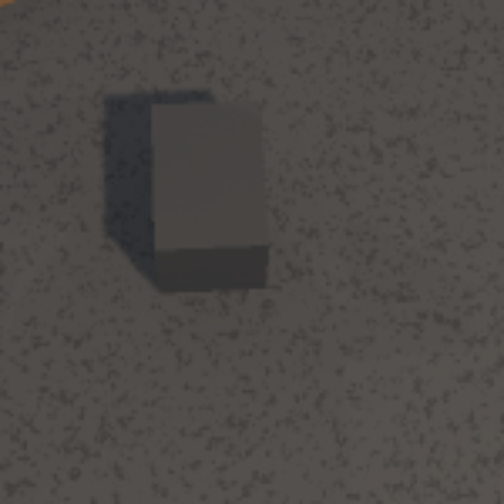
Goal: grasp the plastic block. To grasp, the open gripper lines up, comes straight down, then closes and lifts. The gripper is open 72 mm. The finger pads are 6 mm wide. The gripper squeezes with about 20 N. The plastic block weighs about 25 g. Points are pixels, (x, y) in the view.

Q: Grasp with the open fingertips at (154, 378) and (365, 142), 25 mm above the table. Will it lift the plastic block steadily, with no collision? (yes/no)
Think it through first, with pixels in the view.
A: Way in: clear.
The fingers overlap it by 6 mm from their tips.
They meet a corner or a slope.
That's too steep for friction to hold.
Answer: no
